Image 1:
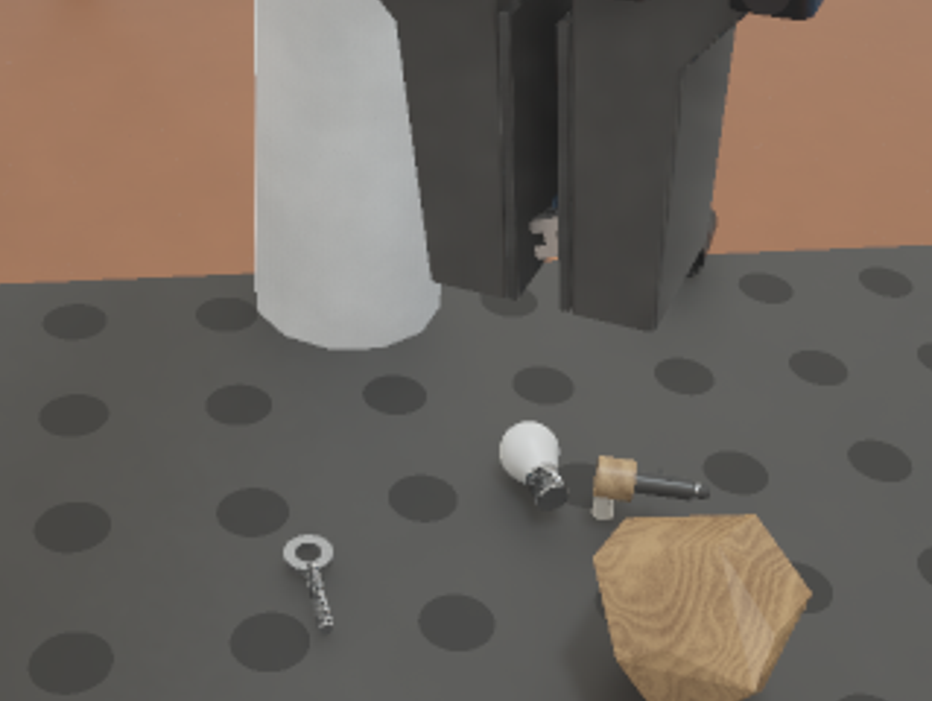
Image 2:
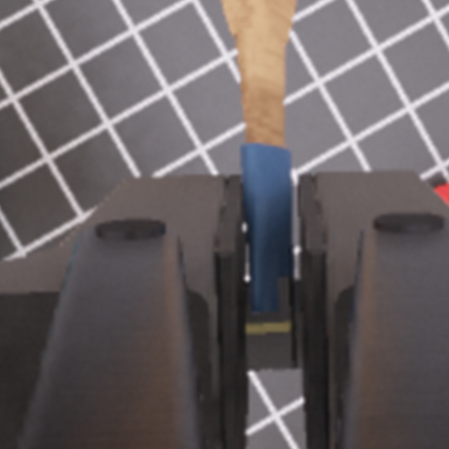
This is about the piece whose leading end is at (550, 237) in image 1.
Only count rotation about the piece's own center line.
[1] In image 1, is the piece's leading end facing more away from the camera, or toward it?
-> toward
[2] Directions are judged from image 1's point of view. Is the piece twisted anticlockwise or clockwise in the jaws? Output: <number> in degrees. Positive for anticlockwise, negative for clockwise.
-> 19.3
